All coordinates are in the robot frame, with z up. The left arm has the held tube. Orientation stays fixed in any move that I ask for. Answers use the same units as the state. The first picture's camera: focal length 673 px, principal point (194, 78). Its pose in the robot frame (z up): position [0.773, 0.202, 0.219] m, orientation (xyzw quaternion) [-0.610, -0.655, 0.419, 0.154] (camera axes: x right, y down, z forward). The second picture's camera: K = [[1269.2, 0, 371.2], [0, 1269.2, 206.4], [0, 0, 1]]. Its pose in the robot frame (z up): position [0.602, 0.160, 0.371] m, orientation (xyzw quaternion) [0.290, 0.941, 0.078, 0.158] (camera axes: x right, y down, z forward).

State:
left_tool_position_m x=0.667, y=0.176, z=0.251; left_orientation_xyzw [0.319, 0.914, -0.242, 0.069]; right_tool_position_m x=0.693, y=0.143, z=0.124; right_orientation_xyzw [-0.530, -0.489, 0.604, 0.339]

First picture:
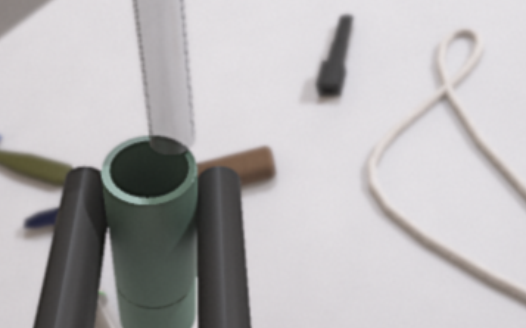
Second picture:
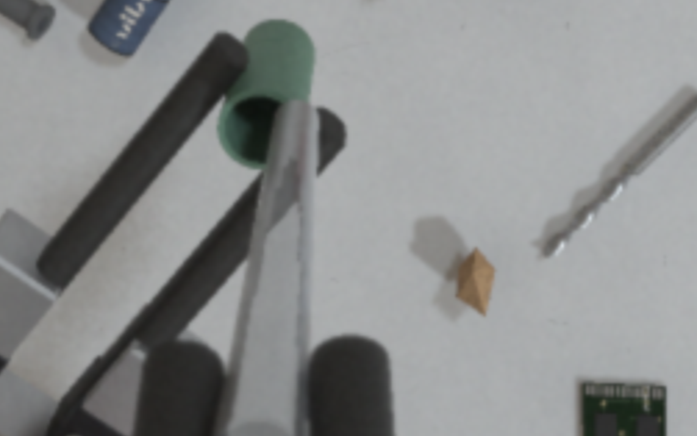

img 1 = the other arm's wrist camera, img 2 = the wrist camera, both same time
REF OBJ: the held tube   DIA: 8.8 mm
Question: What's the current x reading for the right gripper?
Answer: 0.693
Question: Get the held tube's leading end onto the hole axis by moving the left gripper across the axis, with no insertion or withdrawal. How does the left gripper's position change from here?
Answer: x=0.007, y=-0.002, z=0.001
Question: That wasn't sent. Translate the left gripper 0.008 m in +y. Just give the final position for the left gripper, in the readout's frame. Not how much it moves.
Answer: x=0.667, y=0.184, z=0.251
